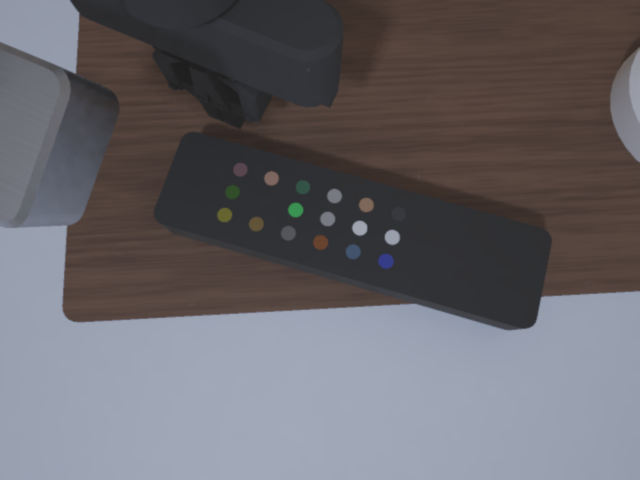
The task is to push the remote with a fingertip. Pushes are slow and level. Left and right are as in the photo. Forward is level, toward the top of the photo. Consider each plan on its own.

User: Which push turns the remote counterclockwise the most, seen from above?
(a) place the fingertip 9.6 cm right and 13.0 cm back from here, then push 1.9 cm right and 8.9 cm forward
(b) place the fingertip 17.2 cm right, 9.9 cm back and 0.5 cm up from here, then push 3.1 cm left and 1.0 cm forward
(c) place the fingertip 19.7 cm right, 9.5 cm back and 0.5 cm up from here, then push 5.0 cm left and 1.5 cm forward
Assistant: (a)

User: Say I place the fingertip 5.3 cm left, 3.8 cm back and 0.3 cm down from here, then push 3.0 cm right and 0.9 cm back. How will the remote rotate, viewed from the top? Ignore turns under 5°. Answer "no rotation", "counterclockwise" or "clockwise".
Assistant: no rotation

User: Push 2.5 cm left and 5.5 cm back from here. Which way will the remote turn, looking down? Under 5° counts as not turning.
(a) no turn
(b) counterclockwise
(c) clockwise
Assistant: b

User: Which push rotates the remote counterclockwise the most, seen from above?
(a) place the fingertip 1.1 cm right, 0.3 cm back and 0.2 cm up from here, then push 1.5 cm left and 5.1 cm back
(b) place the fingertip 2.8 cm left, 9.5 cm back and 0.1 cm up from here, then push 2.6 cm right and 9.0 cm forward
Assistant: (a)

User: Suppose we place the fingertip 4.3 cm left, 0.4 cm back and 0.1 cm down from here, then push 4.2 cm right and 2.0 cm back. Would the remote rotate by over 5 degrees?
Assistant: No

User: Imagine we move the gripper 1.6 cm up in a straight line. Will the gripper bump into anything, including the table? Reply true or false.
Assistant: false
